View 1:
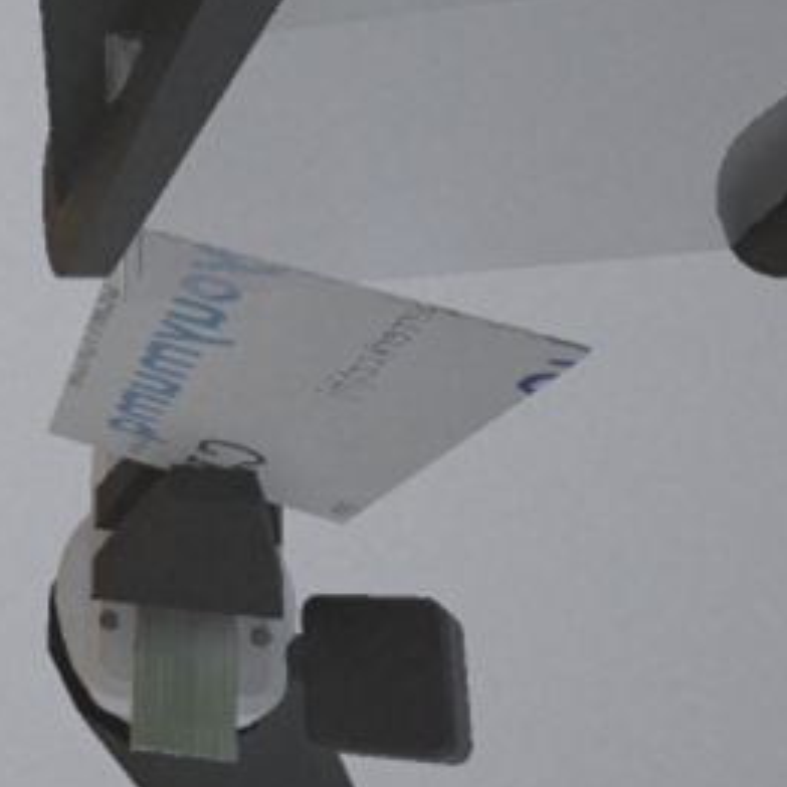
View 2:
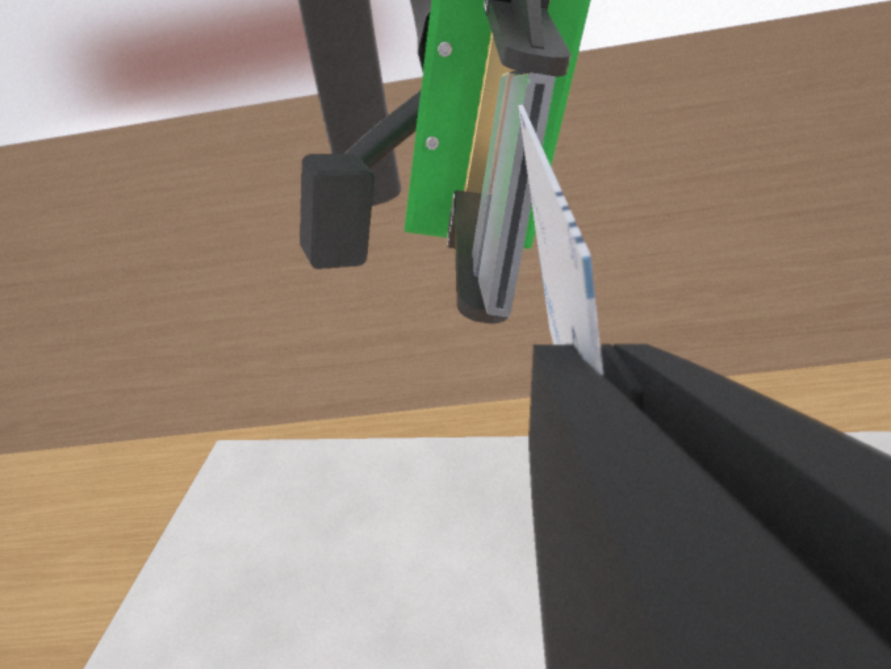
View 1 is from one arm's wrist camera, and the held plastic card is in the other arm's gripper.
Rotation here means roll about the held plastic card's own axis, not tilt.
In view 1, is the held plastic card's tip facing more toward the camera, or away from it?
Toward
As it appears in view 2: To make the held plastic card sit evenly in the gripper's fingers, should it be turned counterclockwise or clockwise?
Clockwise
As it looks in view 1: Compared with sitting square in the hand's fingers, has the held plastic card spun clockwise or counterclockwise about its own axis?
Clockwise
